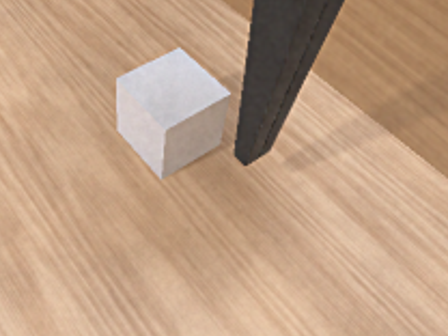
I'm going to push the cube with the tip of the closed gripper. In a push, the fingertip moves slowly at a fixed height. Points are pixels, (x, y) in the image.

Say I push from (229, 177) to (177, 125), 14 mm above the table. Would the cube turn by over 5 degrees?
No.
